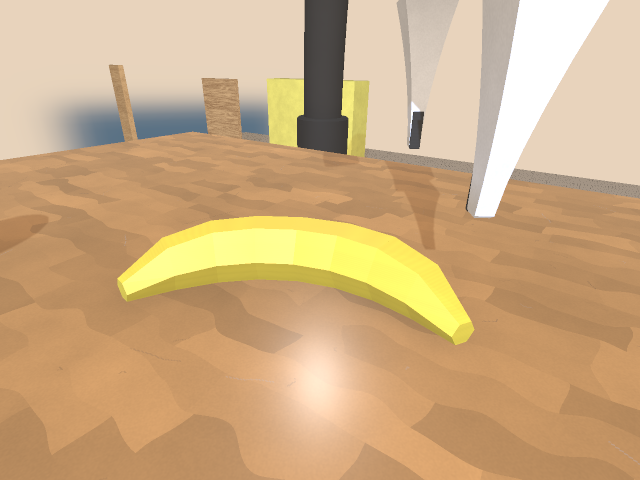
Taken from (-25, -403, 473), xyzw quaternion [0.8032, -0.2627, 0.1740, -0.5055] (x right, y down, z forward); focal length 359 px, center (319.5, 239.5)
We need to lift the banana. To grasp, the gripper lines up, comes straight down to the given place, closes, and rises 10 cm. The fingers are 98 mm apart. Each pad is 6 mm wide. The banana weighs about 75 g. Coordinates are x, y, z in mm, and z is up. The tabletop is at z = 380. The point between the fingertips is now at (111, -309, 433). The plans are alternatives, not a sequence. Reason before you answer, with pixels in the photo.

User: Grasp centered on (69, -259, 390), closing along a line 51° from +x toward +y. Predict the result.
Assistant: Open fingertips: (285, 294) and (304, 209)
Their height above the table: 10 mm
Way in: clear.
The fingers overlap it by 17 mm from their tips.
Width at the pads: 30 mm
Once gripped, the pads press on it head-on.
Weight: about 75 g
Center of mass: (296, 259), 5 mm horizontally from the middle of where it's gripped
The pads can hold that.
Answer: It's held firmly, and lifts cleanly.

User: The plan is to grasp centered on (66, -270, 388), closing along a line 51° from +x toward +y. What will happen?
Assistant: Open fingertips: (293, 315) and (310, 219)
Their height above the table: 8 mm
Way in: clear.
The fingers overlap it by 19 mm from their tips.
Width at the pads: 32 mm
Once gripped, the pads press on it about 5° from head-on.
Weight: about 75 g
Center of mass: (296, 259), 10 mm horizontally from the middle of where it's gripped
The pads can hold that.
Answer: It's held firmly, and lifts cleanly.
